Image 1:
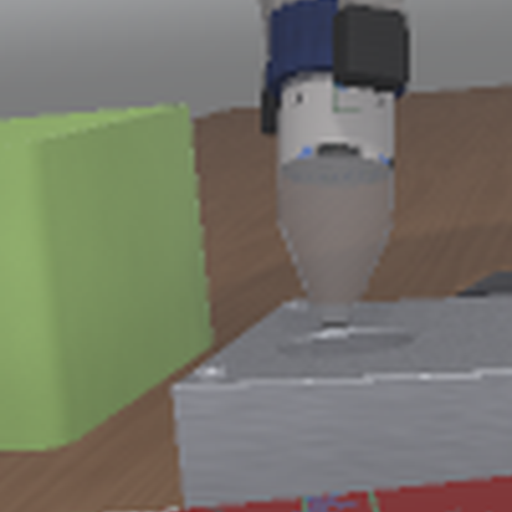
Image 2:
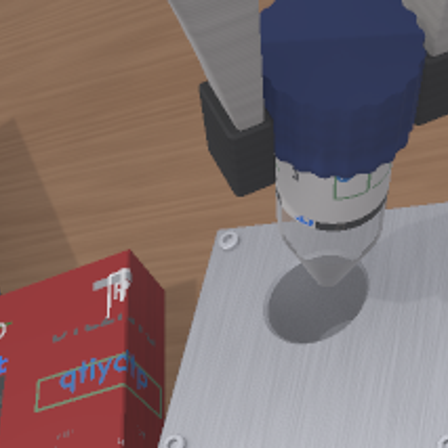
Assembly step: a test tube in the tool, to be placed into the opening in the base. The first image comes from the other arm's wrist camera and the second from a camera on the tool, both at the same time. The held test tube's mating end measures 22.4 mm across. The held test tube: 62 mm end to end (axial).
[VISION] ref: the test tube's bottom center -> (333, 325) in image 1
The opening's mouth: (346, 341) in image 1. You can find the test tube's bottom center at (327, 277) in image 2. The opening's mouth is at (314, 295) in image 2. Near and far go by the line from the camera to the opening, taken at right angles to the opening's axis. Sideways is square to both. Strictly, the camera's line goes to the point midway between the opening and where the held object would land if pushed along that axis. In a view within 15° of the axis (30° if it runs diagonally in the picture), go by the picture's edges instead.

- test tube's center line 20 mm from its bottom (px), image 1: (335, 224)
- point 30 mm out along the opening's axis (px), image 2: (263, 207)
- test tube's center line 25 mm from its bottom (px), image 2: (330, 204)
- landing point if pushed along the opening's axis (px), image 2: (331, 284)
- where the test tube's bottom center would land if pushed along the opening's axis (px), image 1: (335, 338)
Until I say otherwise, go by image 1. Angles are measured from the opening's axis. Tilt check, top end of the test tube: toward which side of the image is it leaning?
Right
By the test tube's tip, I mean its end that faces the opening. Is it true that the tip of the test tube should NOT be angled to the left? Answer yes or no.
yes
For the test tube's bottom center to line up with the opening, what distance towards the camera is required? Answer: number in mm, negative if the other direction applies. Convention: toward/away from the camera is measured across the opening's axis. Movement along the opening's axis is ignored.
+4.3
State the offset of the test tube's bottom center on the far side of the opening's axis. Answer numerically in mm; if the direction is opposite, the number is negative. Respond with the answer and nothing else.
+4.3
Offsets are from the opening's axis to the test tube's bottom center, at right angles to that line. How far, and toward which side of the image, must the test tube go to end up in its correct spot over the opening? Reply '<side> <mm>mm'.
right 2.1mm
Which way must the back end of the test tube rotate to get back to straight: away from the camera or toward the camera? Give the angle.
Toward the camera, 21.1°
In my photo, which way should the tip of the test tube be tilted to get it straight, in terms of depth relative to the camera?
Away from the camera
